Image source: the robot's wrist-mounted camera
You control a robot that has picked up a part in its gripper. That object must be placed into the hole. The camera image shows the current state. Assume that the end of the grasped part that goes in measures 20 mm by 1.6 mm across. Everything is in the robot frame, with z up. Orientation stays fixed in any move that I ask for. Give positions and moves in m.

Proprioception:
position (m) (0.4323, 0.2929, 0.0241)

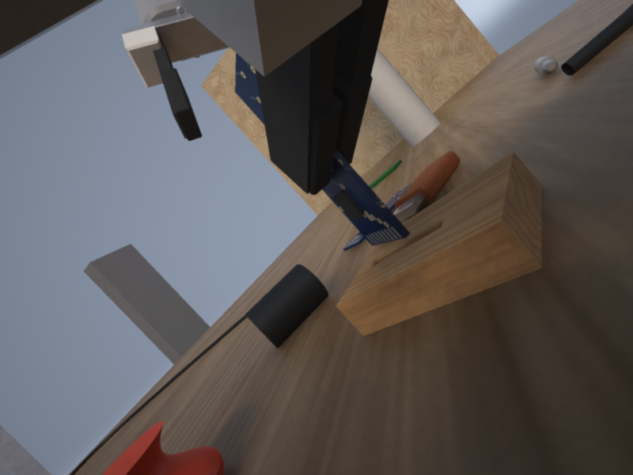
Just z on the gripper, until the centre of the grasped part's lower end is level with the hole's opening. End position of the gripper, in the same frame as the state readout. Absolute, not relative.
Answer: (0.4323, 0.2929, 0.0223)
